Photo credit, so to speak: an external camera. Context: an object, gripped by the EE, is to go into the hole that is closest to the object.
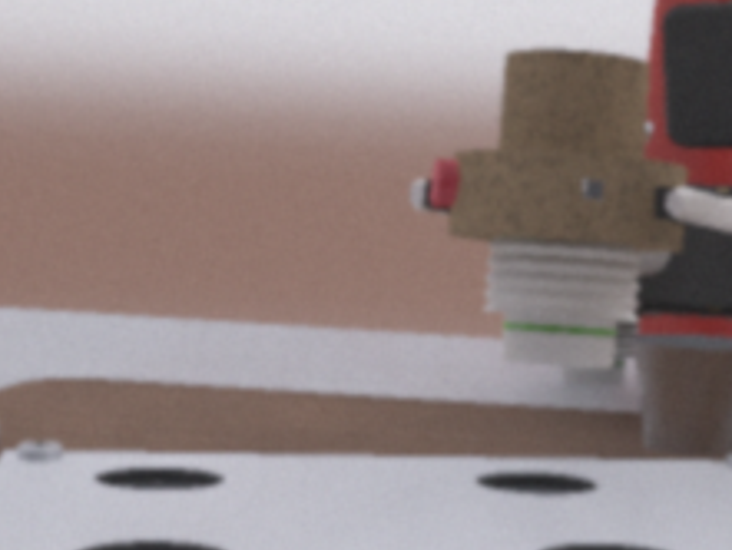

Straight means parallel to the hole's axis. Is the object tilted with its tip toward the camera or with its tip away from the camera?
It's tilted 6° with its tip toward the camera.
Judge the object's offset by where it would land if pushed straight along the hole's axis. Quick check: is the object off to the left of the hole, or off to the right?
It's off to the right.
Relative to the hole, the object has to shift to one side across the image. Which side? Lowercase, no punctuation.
left
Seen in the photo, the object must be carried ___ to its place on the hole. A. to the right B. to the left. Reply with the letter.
B
